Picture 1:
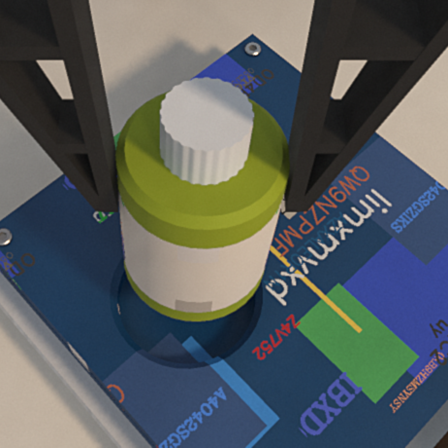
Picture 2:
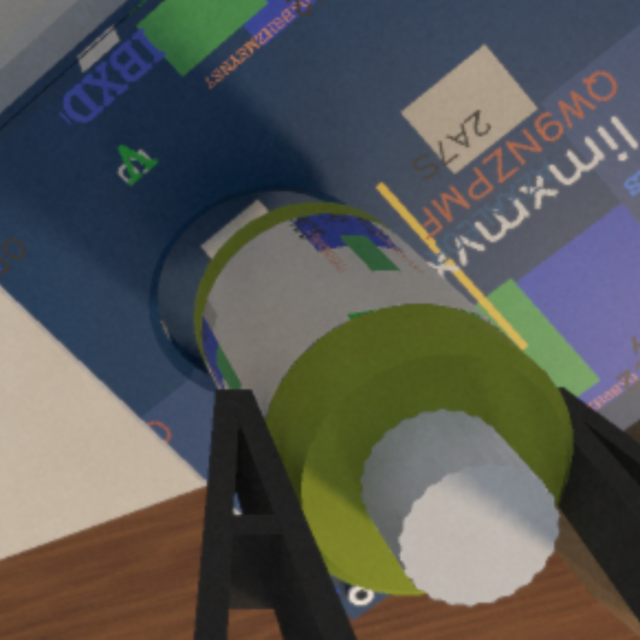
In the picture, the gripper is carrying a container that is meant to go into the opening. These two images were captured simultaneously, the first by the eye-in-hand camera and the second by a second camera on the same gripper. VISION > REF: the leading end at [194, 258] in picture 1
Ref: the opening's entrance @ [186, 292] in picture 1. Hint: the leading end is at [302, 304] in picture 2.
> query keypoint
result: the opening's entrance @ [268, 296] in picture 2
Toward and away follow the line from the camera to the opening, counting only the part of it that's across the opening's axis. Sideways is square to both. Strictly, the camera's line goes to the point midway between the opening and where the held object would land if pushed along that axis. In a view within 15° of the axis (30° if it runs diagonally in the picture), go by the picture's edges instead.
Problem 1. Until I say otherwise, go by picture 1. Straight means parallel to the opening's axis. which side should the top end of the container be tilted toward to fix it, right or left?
left

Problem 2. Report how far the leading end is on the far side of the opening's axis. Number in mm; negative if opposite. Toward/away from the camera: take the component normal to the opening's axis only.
5

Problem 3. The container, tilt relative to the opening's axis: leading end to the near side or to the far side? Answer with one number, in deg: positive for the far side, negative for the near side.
-3.5

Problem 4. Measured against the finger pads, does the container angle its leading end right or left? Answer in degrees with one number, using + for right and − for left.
-2.8

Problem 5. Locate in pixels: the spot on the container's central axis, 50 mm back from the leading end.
[203, 150]

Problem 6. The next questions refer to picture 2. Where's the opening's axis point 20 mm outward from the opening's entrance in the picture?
[299, 354]

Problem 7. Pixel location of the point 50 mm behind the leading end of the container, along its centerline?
[431, 472]

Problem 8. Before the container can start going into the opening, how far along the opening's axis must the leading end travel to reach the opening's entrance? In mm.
12 mm

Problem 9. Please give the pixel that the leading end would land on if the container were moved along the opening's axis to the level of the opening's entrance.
[283, 271]

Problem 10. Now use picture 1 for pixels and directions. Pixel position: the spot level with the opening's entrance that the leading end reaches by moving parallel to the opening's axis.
[194, 276]

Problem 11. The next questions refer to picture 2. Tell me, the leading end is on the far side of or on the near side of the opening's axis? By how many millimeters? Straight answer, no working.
Near side, 3 mm
